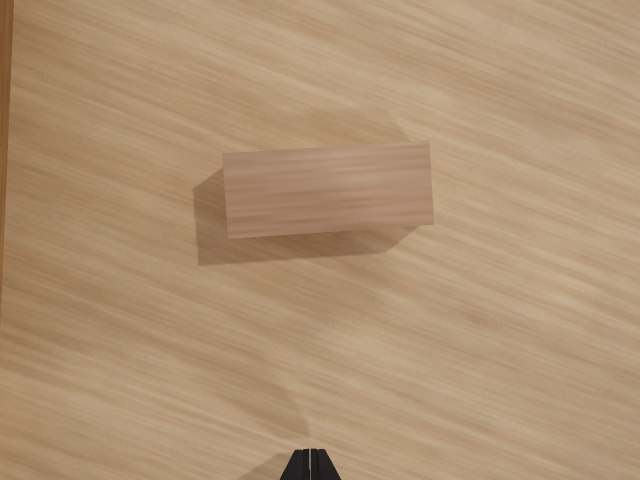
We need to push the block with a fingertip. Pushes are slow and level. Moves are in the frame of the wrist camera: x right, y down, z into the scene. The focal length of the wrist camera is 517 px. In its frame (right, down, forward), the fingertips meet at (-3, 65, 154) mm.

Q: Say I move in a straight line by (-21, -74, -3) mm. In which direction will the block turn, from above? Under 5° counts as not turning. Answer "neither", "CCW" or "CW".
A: CW

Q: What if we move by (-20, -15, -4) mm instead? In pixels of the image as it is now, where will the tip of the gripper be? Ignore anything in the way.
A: (241, 409)
